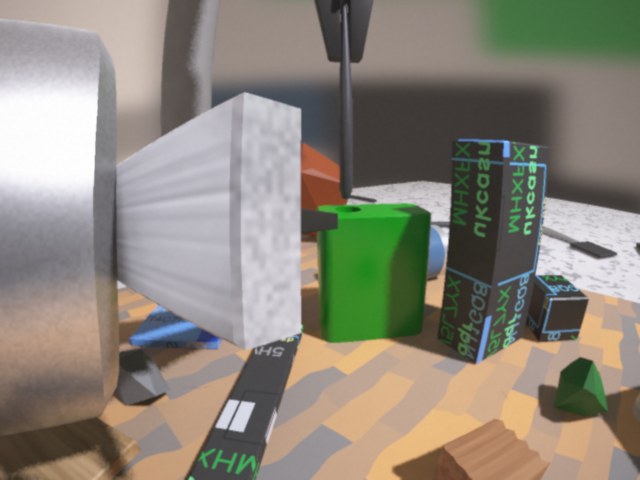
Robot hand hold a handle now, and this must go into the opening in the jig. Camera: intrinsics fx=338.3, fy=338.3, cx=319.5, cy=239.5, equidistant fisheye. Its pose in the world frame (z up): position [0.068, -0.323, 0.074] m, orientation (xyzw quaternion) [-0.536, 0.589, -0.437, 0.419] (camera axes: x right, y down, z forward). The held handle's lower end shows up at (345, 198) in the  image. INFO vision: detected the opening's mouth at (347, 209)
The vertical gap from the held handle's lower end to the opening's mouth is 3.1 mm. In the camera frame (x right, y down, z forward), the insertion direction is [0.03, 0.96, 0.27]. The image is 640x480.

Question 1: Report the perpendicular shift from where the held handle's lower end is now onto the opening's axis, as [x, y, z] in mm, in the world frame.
[-8.6, 0.4, 0.0]
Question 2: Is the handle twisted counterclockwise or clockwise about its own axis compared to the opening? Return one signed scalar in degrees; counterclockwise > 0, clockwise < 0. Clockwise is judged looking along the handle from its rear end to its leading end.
0
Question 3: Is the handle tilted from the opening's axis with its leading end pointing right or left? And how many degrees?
left, 1°
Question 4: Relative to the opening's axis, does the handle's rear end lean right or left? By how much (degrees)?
right, 1°
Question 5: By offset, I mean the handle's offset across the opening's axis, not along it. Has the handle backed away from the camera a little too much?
Yes
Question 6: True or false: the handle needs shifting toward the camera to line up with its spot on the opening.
True
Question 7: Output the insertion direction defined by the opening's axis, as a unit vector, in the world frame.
[0.00, 0.00, -1.00]
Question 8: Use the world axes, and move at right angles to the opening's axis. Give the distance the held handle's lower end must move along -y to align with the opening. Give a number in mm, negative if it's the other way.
-0.4
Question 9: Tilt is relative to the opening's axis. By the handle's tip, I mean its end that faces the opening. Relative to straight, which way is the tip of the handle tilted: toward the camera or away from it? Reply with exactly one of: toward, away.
toward
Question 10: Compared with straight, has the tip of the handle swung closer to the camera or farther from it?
closer
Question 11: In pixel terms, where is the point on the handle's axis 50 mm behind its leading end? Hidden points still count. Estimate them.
(345, 85)
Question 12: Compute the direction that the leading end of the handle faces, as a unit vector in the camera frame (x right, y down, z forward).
[0.00, 0.98, 0.20]
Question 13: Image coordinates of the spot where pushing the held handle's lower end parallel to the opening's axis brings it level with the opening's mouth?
(345, 205)
